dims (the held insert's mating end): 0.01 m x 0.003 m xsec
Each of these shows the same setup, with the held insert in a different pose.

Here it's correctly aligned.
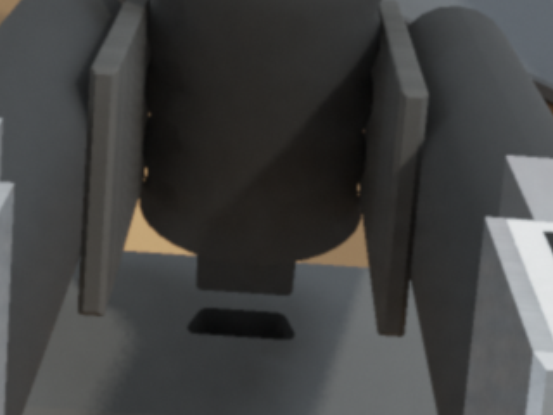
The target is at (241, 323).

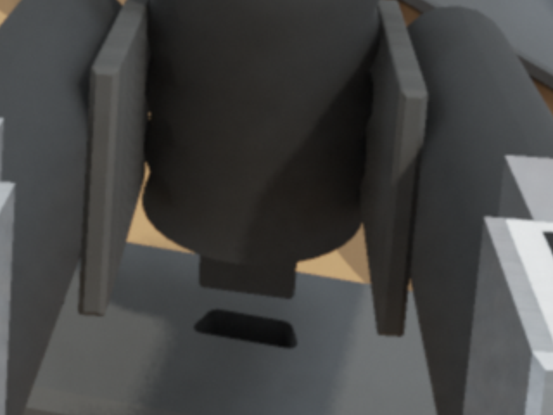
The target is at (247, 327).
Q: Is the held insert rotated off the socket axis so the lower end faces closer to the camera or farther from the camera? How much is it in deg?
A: 0°
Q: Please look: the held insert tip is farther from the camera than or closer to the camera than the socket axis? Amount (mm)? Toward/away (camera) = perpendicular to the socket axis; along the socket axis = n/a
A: 2.3 mm closer
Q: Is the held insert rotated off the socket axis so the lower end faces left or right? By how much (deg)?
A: 1° right
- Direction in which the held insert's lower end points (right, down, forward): [-0.07, 0.85, 0.52]
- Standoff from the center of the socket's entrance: 8.0 mm

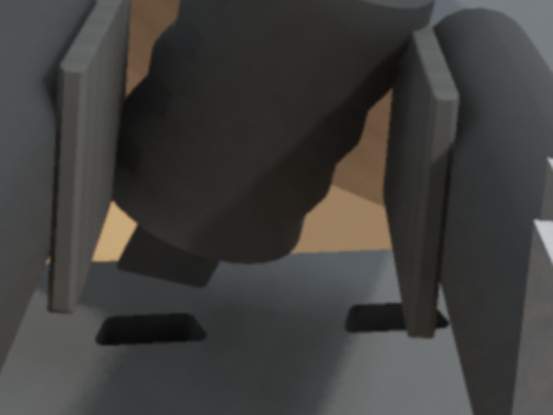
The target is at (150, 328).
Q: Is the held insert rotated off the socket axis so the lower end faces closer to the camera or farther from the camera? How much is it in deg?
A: 2° closer
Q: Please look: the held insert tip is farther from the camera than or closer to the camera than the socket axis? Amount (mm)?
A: 3.7 mm farther
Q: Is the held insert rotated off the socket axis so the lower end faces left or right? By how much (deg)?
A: 21° left
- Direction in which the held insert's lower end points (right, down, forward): [-0.44, 0.78, 0.44]
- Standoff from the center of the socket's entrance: 4.7 mm

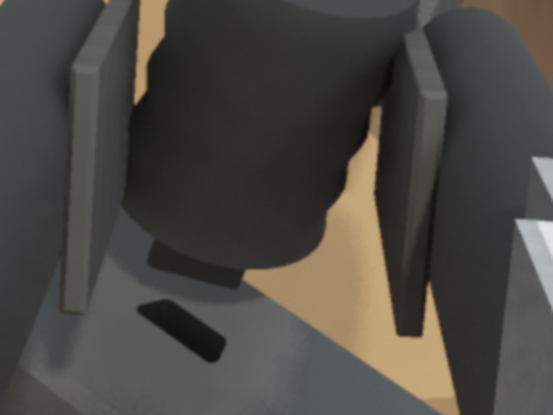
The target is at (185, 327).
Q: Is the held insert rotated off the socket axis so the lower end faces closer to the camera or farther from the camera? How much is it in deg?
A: 3° farther
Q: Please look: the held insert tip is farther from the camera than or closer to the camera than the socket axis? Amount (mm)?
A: 0.2 mm farther
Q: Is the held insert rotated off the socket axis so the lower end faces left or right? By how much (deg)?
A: 8° left
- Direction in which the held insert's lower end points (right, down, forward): [-0.31, 0.77, 0.56]
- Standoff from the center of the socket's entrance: 8.1 mm

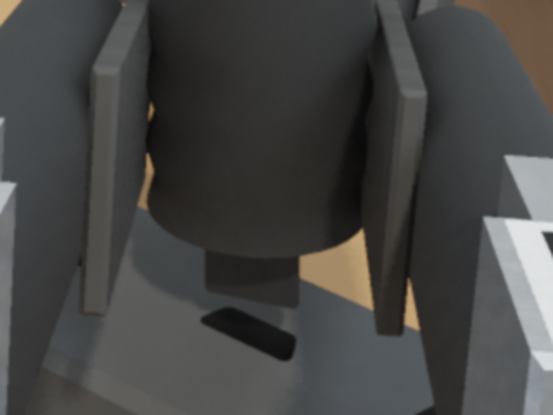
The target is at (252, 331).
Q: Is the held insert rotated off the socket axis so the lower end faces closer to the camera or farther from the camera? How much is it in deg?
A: 5° closer
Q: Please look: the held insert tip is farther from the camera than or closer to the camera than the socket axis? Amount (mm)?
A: 2.3 mm closer
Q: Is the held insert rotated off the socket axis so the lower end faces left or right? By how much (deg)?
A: 2° right
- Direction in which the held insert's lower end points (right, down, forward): [-0.03, 0.91, 0.42]
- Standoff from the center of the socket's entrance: 7.1 mm

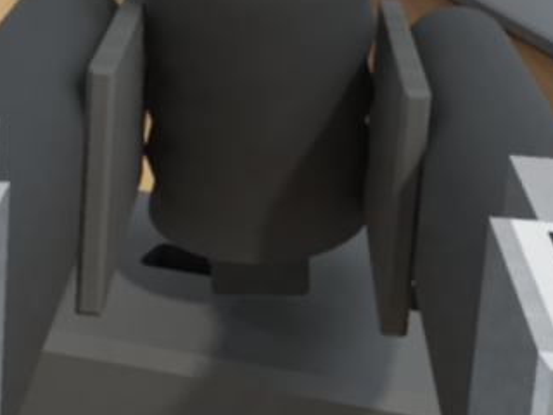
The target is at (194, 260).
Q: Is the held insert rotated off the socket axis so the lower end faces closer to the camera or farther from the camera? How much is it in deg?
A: 1° closer
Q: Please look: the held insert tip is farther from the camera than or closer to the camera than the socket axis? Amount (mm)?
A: 5.9 mm closer
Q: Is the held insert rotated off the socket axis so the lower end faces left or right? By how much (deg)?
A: 3° right
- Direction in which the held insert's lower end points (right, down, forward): [-0.01, 0.86, 0.50]
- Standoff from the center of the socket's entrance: 1.7 mm

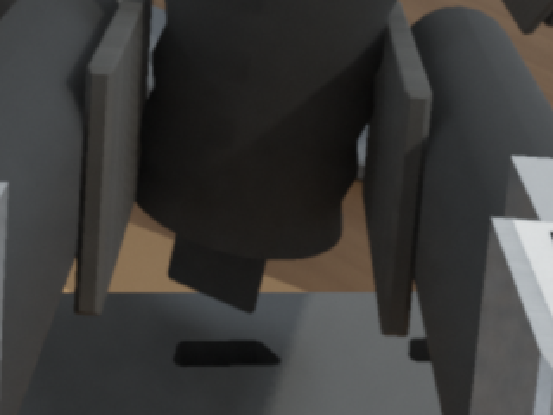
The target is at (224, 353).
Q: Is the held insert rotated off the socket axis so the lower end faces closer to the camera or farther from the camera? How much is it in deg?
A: 0°
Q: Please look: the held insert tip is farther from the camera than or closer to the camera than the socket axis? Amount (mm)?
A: 4.3 mm farther
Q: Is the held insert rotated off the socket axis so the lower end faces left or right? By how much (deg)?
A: 0°
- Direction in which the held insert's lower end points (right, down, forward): [-0.22, 0.90, 0.39]
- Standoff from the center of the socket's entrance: 4.2 mm

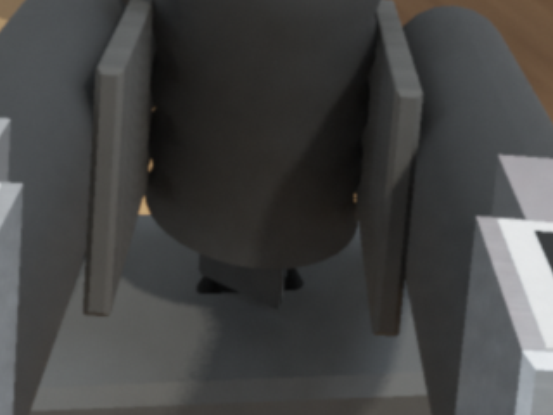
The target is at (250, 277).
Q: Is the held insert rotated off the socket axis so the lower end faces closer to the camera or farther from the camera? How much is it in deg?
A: 3° closer
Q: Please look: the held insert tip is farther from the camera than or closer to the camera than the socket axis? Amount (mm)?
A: 2.1 mm closer
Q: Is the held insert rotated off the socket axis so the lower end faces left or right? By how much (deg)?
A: 9° left
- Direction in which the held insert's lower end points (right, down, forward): [-0.09, 0.85, 0.52]
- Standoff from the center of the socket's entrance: 1.2 mm
